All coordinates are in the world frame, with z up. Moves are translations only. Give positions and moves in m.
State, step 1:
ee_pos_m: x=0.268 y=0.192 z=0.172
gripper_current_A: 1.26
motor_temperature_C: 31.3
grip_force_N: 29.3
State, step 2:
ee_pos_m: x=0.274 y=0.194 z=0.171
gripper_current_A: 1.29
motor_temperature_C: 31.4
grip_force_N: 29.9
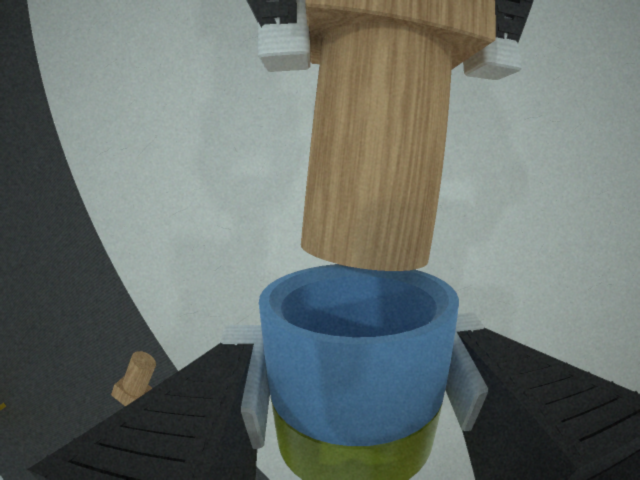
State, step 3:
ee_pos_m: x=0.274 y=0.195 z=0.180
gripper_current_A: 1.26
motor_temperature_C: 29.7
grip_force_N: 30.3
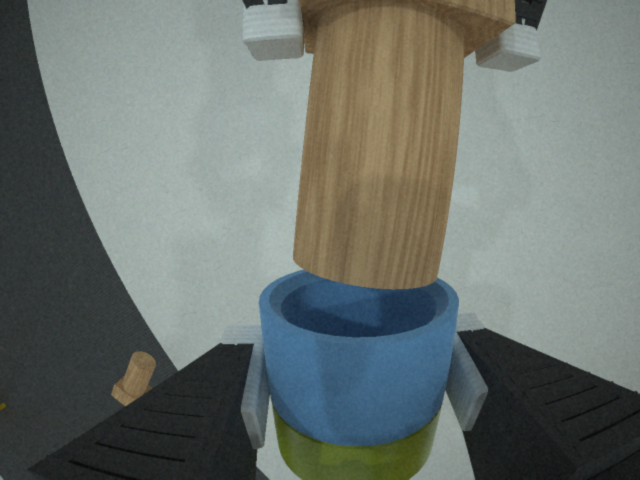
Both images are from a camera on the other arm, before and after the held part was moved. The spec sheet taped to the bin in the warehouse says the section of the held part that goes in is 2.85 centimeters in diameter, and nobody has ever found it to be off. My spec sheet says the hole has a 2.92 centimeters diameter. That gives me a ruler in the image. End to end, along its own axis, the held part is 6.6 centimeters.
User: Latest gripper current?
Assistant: 1.26 A
